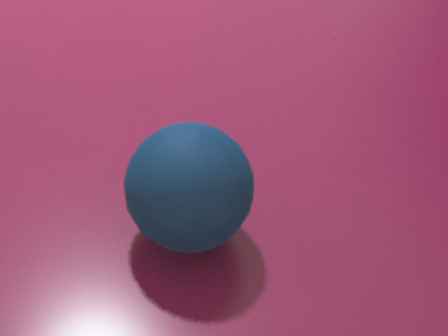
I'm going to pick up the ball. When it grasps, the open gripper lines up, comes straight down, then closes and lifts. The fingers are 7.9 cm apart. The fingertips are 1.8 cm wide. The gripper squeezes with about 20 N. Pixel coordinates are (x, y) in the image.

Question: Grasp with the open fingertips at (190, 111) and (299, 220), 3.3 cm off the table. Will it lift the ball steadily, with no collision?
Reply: No
